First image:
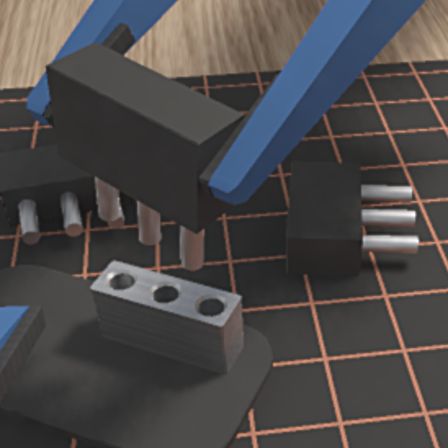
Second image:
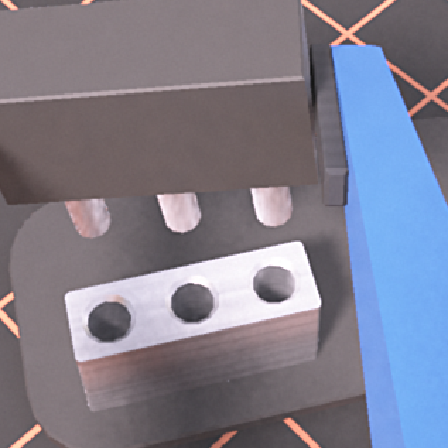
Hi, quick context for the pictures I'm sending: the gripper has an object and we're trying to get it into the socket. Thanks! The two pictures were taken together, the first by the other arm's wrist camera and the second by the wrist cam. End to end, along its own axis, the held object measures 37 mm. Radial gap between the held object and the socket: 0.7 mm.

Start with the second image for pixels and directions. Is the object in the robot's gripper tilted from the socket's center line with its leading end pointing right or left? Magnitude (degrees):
6° right

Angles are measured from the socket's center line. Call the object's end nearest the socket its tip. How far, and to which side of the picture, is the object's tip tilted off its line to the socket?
6° to the right

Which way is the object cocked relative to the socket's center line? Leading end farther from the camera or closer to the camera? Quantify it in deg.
1° farther

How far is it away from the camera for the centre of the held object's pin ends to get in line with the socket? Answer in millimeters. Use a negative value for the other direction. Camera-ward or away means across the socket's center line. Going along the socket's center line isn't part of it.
-2

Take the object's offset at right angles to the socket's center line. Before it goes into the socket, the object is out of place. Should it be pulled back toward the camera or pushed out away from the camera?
Pulled back

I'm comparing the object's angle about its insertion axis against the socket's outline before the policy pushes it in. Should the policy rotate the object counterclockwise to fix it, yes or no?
Yes.

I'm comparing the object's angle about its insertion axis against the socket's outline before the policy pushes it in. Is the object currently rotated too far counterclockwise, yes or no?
No.
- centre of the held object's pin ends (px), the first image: (149, 237)
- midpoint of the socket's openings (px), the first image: (165, 292)
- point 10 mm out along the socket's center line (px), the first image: (160, 260)
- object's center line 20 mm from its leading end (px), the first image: (146, 162)
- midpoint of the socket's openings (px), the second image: (192, 299)
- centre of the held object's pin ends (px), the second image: (182, 216)
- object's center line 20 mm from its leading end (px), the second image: (156, 130)
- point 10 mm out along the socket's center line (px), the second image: (188, 264)
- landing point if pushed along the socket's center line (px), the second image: (189, 284)
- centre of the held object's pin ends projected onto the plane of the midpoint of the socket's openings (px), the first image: (159, 298)

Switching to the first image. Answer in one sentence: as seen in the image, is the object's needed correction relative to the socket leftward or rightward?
Its needed correction is rightward.

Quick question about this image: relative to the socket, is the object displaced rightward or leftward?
It's displaced leftward.
